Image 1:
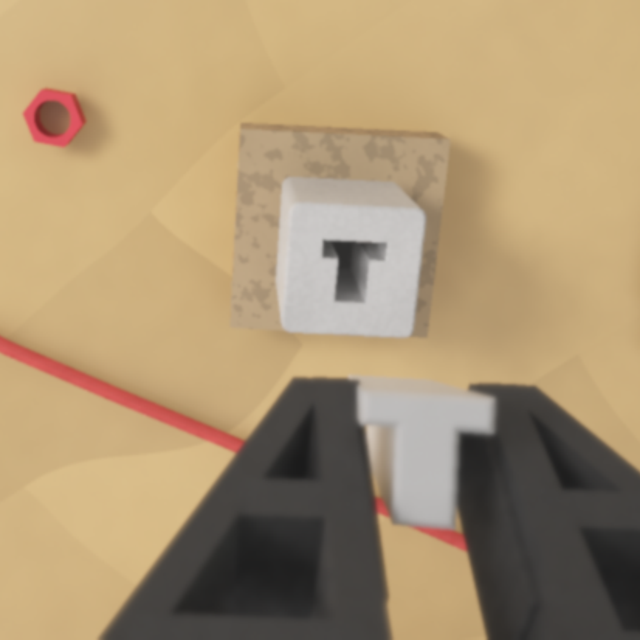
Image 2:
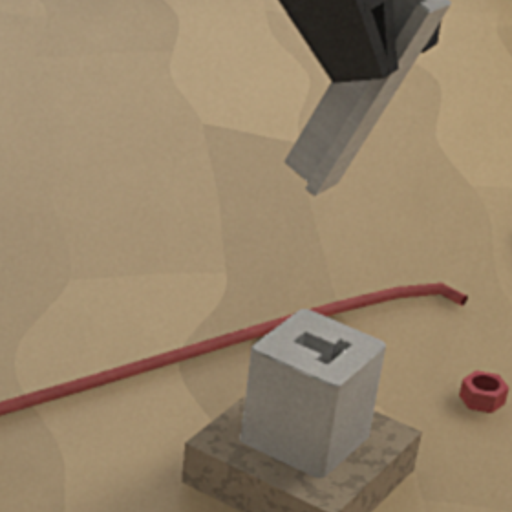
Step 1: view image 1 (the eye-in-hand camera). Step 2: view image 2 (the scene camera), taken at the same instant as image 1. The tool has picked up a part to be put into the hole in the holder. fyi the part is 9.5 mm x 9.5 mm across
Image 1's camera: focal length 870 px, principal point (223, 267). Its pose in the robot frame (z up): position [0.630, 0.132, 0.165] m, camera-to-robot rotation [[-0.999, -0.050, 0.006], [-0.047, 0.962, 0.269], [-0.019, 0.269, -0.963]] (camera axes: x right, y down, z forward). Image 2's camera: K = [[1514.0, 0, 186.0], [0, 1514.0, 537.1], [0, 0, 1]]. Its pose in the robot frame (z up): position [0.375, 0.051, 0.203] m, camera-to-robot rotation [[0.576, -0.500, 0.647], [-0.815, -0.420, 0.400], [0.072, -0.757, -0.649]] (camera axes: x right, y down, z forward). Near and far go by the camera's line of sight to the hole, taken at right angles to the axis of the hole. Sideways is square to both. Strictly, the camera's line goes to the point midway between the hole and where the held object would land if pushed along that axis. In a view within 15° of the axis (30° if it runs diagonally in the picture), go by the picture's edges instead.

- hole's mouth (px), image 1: (352, 272)
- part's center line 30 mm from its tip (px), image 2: (386, 45)
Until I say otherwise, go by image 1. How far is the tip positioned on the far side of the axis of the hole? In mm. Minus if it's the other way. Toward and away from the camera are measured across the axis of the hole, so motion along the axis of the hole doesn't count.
7
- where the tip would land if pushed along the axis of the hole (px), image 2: (285, 331)
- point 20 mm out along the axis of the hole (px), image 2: (332, 259)
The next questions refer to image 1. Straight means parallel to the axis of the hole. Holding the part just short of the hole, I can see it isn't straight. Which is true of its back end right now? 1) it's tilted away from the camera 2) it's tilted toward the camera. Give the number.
2
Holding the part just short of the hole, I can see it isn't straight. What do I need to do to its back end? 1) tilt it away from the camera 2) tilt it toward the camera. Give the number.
1
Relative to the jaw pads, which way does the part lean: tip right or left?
right
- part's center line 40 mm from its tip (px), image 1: (424, 458)
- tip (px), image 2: (307, 175)
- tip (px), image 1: (386, 417)
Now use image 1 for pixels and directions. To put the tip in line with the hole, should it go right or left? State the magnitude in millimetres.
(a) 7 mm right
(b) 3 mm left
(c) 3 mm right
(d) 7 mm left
c
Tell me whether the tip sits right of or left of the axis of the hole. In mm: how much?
left, 3 mm
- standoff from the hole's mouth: 35 mm
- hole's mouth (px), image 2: (319, 345)
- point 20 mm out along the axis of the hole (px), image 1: (371, 313)
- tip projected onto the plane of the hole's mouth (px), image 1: (350, 320)
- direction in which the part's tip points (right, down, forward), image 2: [-0.42, 0.61, 0.67]
